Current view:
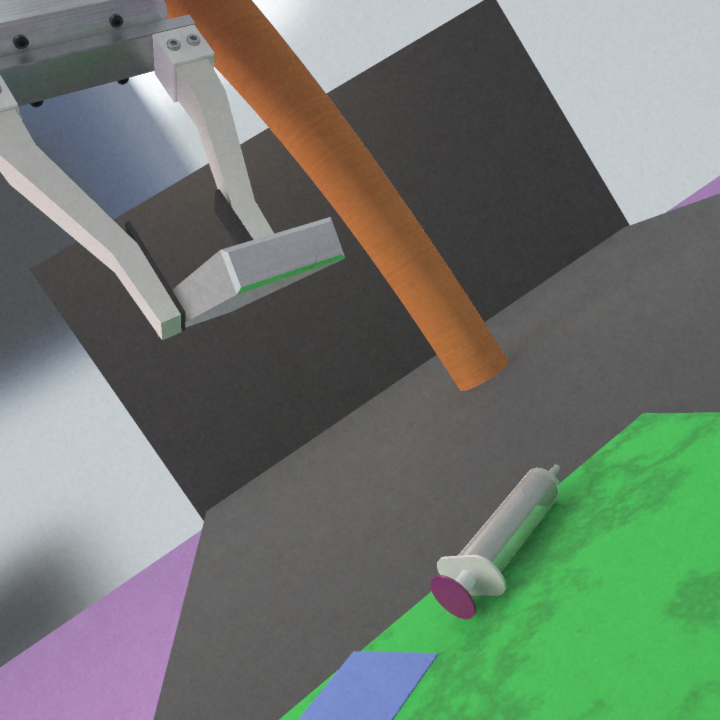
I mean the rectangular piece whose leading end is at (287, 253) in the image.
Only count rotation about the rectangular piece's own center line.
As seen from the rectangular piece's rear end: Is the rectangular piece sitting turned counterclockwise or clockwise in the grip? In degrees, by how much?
5° counterclockwise
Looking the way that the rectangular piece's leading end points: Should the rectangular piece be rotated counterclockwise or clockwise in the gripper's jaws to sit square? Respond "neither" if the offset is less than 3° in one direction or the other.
Clockwise
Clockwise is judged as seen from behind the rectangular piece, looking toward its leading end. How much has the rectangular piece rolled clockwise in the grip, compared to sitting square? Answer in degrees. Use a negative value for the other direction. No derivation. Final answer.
-5
